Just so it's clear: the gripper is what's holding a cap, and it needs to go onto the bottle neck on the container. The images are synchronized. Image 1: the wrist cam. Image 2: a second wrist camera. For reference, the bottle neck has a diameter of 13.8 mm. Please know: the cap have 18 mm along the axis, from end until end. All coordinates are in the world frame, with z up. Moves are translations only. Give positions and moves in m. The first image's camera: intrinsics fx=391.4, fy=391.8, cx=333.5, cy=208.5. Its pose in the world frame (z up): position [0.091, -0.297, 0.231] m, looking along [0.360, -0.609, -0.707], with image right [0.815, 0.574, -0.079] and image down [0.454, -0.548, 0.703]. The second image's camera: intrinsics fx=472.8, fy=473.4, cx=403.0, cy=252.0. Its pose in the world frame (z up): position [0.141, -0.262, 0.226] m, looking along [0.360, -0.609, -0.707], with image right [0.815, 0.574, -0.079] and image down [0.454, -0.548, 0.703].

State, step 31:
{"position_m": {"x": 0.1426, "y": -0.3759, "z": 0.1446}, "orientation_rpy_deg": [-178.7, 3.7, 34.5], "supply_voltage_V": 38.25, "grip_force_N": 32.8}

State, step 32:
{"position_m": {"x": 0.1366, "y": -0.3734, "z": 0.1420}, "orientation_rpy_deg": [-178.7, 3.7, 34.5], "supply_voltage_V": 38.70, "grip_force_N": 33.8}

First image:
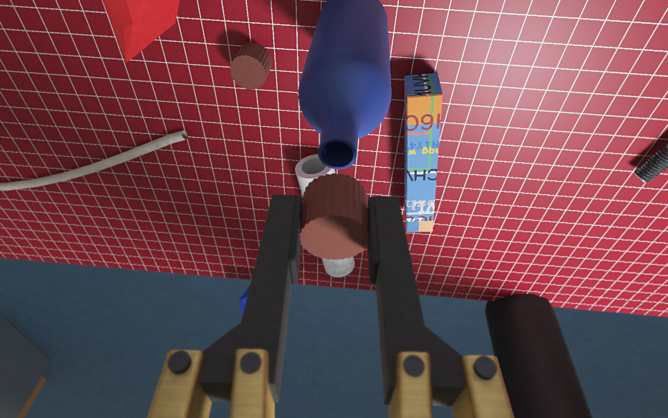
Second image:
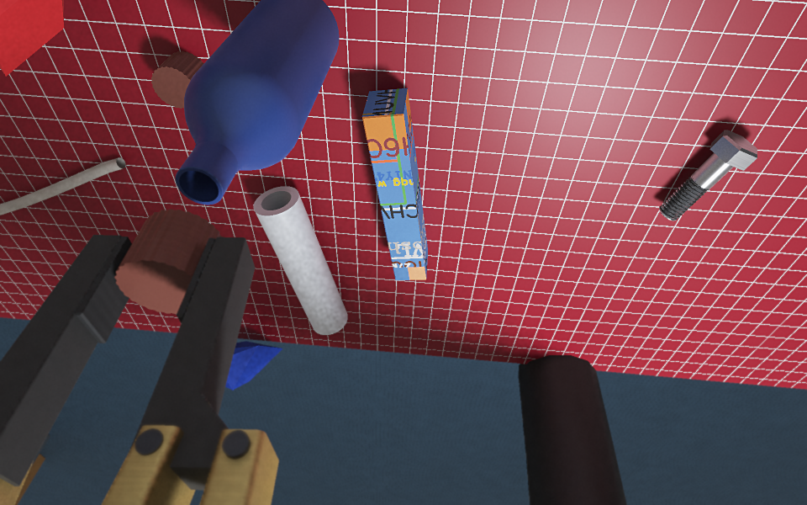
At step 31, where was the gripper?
{"x": 0.1426, "y": -0.3759, "z": 0.1446}

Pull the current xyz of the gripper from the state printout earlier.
{"x": 0.1366, "y": -0.3734, "z": 0.1420}

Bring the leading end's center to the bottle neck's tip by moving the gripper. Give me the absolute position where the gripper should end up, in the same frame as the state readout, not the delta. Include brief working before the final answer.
Now at {"x": 0.1366, "y": -0.3734, "z": 0.1420}
Move by {"x": -0.0036, "y": 0.0044, "z": -0.0157}
x: 0.1366 - 0.0036 = 0.1330
y: -0.3734 + 0.0044 = -0.3690
z: 0.1420 - 0.0157 = 0.1263
So: {"x": 0.1330, "y": -0.3690, "z": 0.1263}
